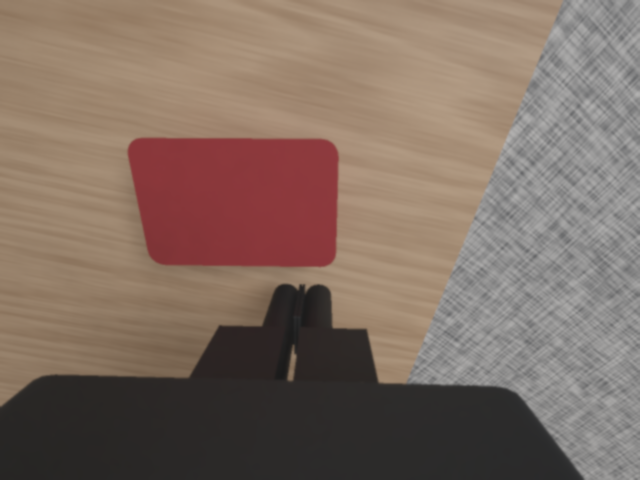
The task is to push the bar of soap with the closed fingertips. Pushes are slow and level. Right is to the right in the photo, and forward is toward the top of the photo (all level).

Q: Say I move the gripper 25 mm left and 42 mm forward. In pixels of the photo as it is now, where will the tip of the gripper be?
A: (246, 218)

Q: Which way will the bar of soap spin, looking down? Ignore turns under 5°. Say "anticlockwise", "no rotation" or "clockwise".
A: no rotation
